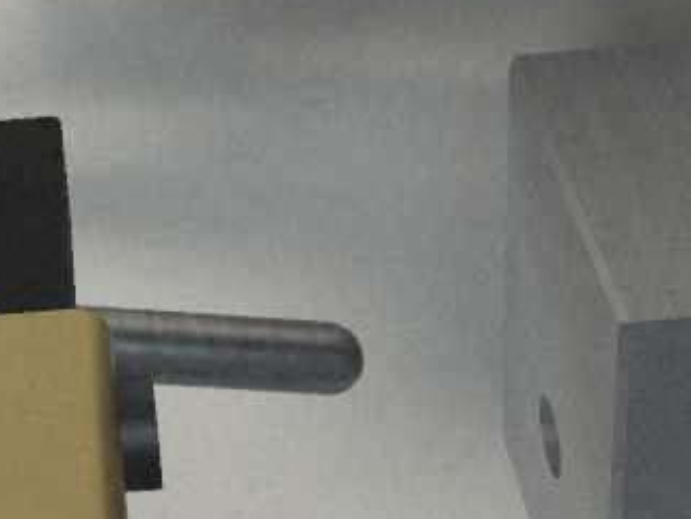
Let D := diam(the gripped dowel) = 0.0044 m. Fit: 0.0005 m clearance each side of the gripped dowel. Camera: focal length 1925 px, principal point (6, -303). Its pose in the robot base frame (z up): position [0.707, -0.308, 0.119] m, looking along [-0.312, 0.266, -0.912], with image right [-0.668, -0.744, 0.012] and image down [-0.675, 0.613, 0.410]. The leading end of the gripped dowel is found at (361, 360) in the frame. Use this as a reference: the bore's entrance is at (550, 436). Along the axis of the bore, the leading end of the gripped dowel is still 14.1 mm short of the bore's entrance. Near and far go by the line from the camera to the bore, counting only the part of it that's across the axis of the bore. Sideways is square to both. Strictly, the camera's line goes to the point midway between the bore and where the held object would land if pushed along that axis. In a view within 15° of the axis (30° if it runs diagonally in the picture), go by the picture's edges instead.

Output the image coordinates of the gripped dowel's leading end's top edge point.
(361, 343)
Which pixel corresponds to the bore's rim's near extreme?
(558, 436)
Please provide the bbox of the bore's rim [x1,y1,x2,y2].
[539, 394, 560, 478]
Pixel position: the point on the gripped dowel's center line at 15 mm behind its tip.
(125, 345)
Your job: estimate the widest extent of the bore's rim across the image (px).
85 px
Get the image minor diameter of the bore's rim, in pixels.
16 px
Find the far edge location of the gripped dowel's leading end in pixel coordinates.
(357, 360)
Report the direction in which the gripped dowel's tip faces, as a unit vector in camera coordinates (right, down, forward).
[0.99, 0.09, 0.07]
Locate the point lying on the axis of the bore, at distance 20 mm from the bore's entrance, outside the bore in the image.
(261, 458)
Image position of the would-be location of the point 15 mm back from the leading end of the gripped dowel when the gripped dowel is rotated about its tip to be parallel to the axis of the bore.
(124, 379)
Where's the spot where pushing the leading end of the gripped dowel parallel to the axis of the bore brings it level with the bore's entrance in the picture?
(586, 342)
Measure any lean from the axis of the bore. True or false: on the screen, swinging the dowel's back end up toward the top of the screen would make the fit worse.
True
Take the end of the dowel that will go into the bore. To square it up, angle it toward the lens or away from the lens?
Toward the lens
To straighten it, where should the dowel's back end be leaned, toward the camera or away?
It should be leaned away from the camera.
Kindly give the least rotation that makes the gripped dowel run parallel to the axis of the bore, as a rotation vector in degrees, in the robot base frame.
[-1, 1, 12]
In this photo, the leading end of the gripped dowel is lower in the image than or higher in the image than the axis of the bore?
higher
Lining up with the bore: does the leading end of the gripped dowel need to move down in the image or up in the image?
down
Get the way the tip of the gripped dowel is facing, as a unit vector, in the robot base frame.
[-0.75, -0.67, -0.02]
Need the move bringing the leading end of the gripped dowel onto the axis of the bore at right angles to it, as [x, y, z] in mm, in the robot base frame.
[-12.0, 9.0, -7.1]
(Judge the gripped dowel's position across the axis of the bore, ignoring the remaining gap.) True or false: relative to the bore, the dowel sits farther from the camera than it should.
False
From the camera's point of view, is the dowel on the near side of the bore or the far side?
The near side.
